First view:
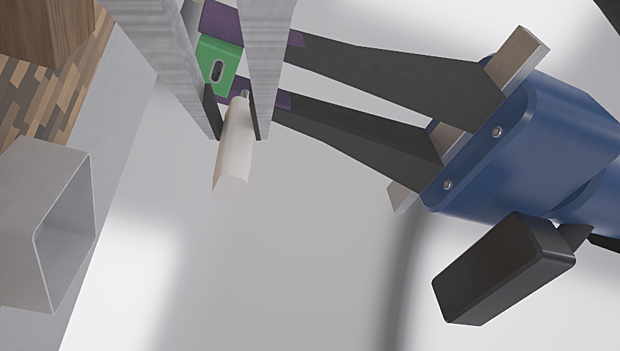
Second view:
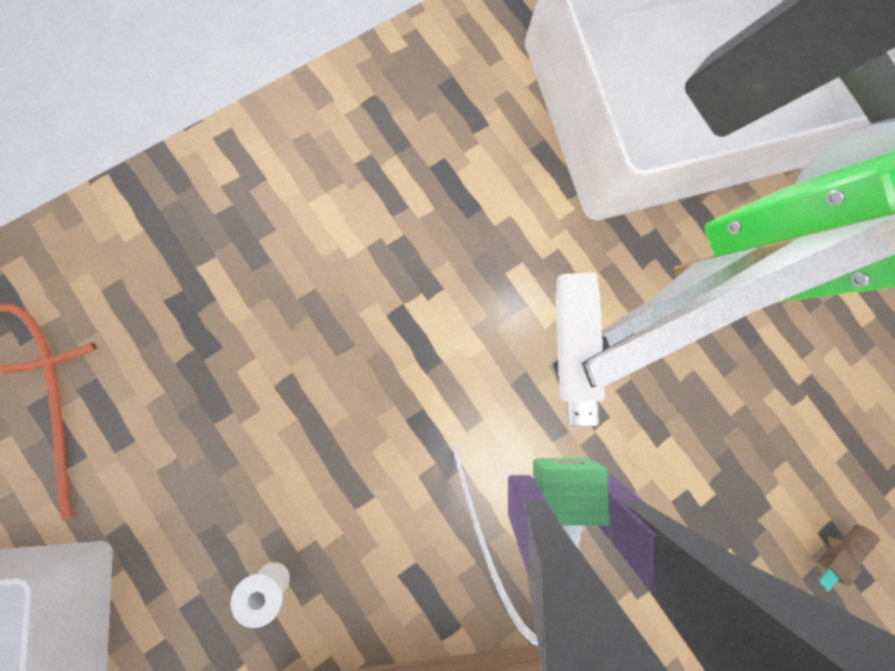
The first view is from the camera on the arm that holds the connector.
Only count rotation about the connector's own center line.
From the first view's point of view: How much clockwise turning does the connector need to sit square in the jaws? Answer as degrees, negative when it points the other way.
-26.2
